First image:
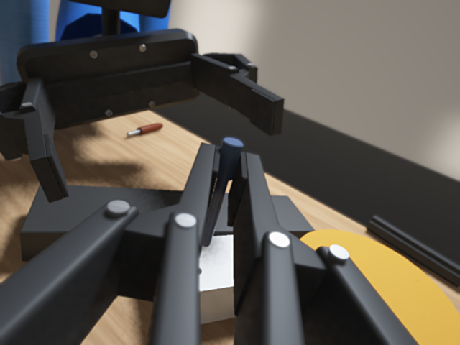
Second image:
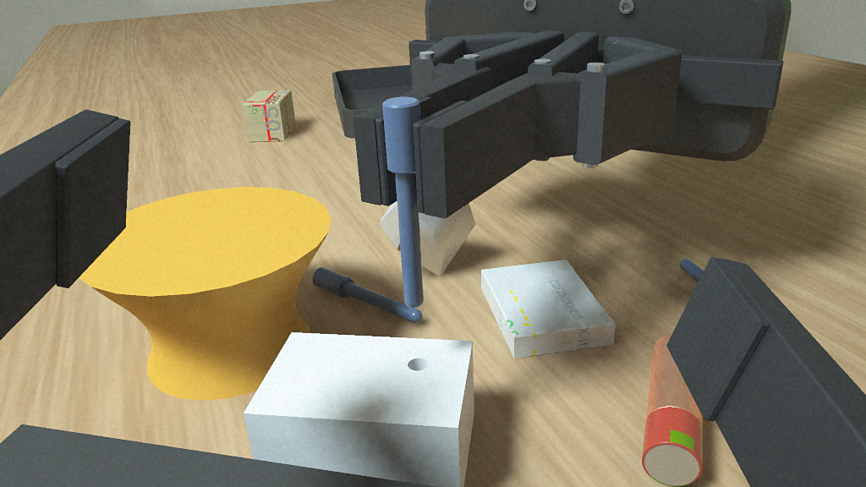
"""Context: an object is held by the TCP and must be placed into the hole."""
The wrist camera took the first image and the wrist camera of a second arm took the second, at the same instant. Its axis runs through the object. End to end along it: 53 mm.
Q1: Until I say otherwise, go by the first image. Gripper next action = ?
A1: Move the object 0.6 mm to the left and 0.8 mm further from the camera. Then guide it straight in.
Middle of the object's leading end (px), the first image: (204, 245)
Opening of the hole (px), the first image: (196, 270)
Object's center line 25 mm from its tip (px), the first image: (216, 201)
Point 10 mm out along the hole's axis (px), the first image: (200, 255)
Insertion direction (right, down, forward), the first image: [-0.24, 0.86, 0.45]
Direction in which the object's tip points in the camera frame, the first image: [-0.24, 0.86, 0.45]
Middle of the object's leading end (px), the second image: (414, 306)
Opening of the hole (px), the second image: (418, 364)
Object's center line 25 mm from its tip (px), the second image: (408, 217)
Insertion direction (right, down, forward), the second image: [0.04, 0.90, 0.44]
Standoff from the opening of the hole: 17.2 mm
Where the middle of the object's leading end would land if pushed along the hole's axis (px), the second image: (418, 362)
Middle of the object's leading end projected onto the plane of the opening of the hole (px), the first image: (197, 272)
